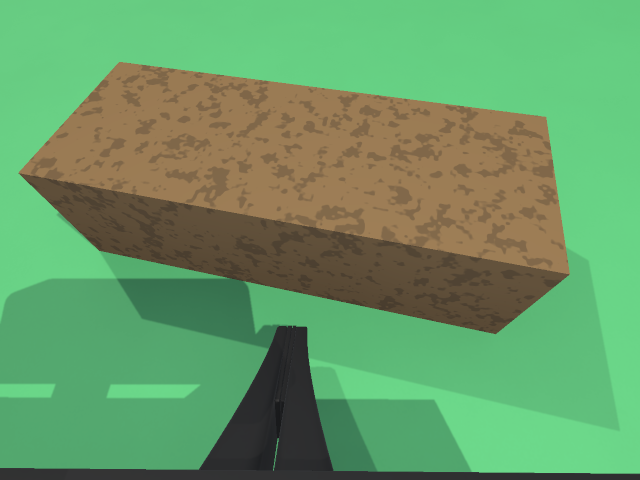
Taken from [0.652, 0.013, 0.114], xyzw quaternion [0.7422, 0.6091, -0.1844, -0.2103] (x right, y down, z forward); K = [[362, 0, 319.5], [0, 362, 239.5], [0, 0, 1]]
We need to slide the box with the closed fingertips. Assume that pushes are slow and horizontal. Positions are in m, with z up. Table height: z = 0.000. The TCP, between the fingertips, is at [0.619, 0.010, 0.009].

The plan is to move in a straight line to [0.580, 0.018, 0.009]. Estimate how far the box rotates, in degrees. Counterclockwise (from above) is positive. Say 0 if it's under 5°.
0
